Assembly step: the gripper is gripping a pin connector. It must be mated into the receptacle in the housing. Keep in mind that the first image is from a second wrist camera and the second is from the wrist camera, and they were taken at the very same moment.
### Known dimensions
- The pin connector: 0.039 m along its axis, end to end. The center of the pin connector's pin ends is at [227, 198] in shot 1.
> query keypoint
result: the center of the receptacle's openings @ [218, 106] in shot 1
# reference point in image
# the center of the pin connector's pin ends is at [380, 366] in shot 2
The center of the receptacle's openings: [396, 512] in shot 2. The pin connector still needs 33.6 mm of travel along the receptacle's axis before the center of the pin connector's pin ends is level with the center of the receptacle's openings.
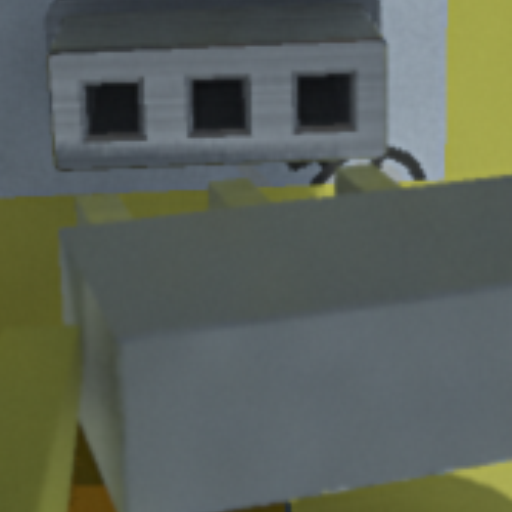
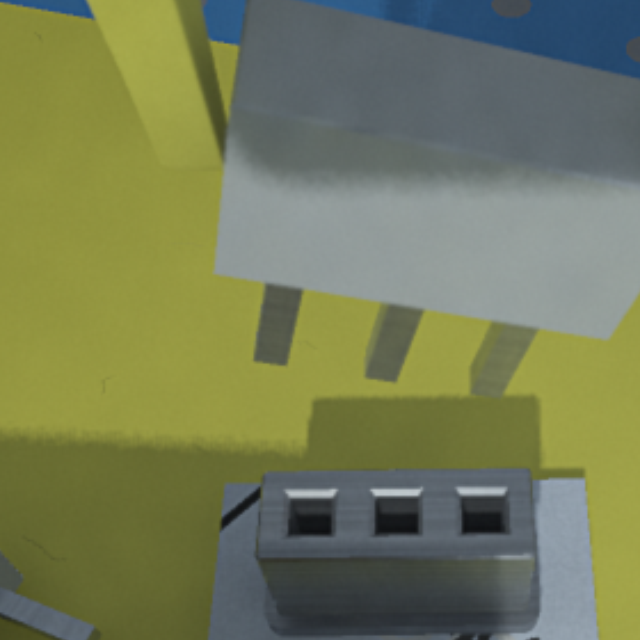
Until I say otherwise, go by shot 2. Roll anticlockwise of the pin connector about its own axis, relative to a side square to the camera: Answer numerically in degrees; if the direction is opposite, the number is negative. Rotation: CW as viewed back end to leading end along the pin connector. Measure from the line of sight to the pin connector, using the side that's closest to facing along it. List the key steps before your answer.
Across its leading end, its midline runs from [254, 347] to [500, 385]
Square to the camera, that would run from [261, 323] to [497, 409]
So it's rolled about 14° anticlockwise
Answer: 14

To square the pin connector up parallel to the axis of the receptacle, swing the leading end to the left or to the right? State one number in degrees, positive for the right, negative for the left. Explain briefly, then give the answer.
Leading end at [380, 366]
30 mm back along its center line: [449, 172]
If it were straight, that would be at [357, 162]
The difference has a component of 90.2 px to the right
At about 11.69 px/mm, that's 90.2 / 11.69 = 7.7 mm
Its back end leans asin(7.7 / 30) = 15° that way, so its leading end points to the left
Answer: 15

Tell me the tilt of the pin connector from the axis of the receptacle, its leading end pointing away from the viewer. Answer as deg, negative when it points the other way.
2

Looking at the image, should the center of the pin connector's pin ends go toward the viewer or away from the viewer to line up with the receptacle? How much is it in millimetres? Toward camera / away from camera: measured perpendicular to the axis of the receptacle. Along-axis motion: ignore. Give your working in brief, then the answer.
Shot 2: leading end at [380, 366], receptacle at [396, 512]
Shot 1: leading end at [227, 198], receptacle at [218, 106]
Let g be the gap along the axis, d the offset away from shot 2's camera, and s the offset to the right in shot 2
s ≈ 0.1 mm
In shot 2 it looks 16.2 mm out along the axis: 0.46 g + 0.89 d = 16.2
In shot 1 it looks 8.3 mm out along the axis: 0.27 g - 0.96 d - 0.05 s = 8.3
Solving: g = 33.6 mm, d = 0.8 mm
Answer: 0.8 mm toward

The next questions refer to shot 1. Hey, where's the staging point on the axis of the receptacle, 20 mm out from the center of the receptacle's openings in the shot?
[223, 160]

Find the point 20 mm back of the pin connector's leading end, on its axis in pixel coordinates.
[304, 282]

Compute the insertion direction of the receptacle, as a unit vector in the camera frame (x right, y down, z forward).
[0.00, -0.29, 0.96]

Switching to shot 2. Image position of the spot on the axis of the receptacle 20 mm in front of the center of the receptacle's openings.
[387, 437]

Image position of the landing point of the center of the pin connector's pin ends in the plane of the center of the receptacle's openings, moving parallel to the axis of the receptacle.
[396, 507]

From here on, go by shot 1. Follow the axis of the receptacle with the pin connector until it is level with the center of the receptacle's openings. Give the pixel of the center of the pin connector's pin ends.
[218, 99]
